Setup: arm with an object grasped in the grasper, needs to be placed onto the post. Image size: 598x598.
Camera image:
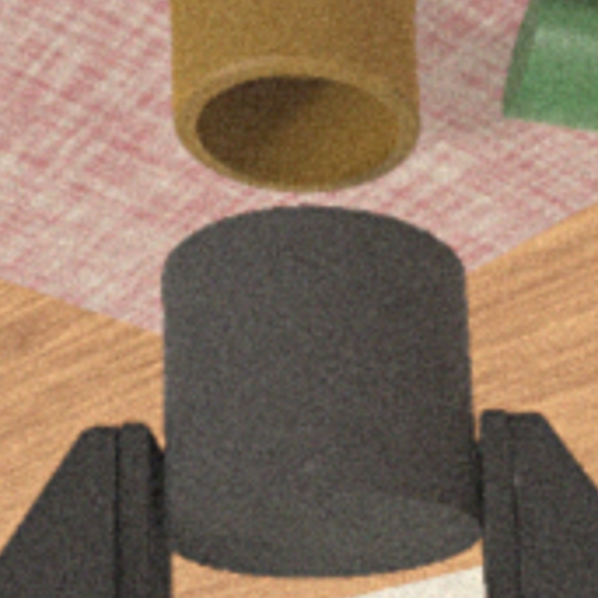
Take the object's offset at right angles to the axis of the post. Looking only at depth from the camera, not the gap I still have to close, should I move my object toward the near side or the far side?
Toward the near side.

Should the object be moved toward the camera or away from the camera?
toward the camera

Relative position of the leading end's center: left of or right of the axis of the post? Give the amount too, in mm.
Right, 1 mm

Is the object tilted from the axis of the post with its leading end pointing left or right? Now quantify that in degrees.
0°

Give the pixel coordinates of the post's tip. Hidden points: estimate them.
(299, 134)

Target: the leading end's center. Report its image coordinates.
(316, 280)

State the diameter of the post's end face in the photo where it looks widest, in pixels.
248 px

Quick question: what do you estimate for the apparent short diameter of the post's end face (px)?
134 px

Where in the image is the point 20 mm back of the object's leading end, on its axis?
(326, 533)

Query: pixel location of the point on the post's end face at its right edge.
(420, 136)

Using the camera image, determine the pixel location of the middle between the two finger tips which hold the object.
(320, 433)

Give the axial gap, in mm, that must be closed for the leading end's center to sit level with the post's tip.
10 mm

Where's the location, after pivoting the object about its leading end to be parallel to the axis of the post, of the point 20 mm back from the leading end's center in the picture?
(326, 534)

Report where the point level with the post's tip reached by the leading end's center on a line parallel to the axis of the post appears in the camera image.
(311, 154)
